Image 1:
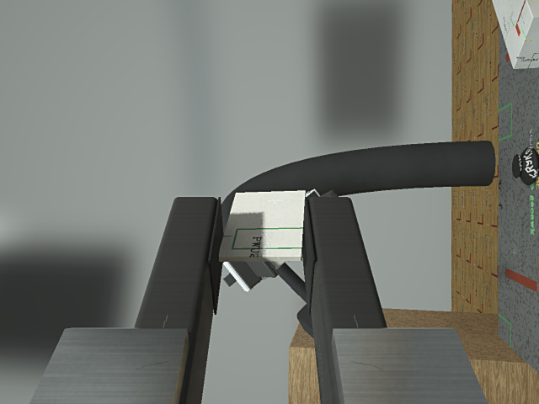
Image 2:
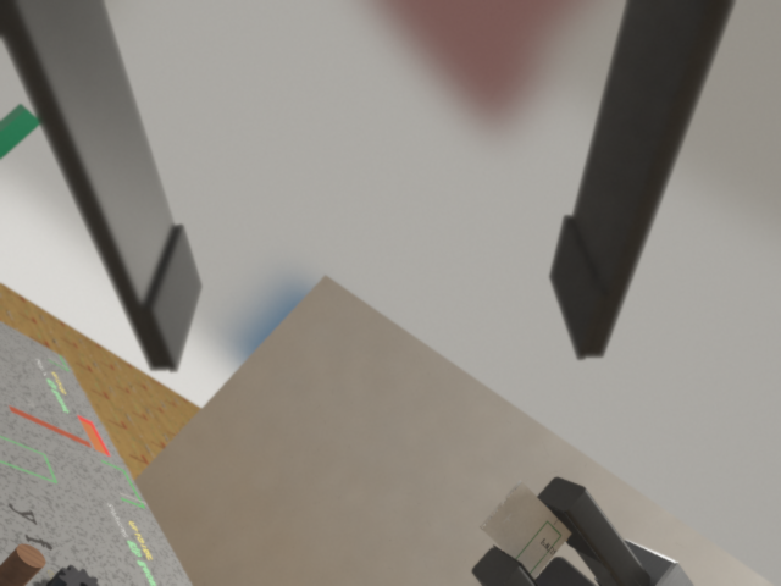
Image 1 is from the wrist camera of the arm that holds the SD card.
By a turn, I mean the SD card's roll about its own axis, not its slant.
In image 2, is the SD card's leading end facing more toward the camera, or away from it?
toward

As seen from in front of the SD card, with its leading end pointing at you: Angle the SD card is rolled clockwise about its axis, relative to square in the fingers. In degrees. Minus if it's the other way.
+6.5
